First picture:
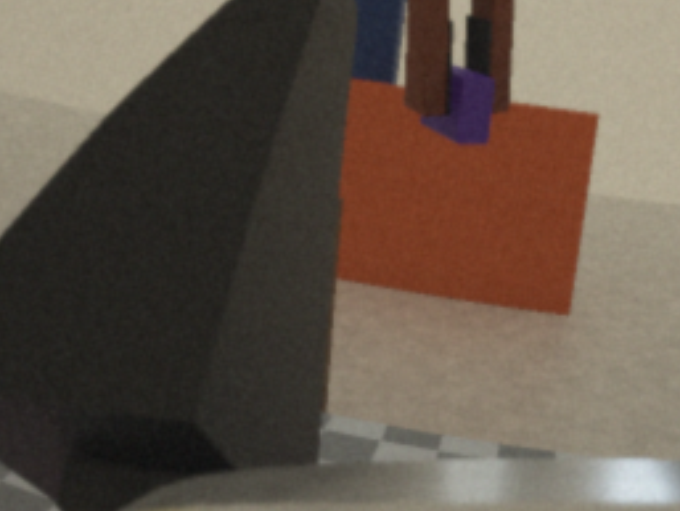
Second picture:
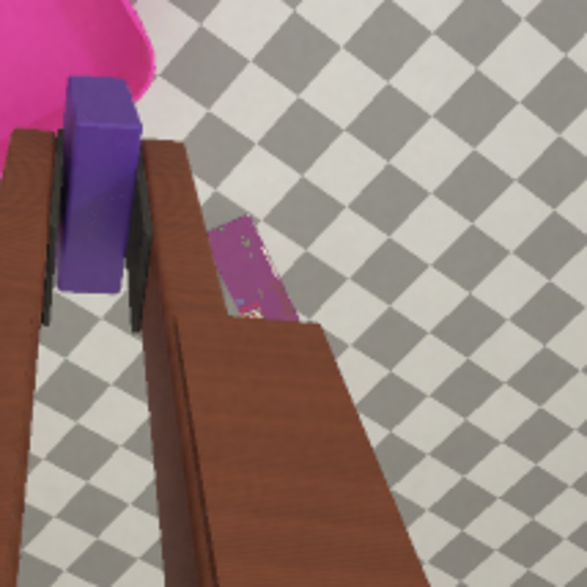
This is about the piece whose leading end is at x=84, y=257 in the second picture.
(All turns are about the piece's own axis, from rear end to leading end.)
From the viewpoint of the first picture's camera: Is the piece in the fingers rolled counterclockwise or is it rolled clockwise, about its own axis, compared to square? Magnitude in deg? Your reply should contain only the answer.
5 degrees clockwise

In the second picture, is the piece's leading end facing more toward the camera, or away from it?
Away

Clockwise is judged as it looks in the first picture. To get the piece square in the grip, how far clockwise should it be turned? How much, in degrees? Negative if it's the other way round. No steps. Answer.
-5
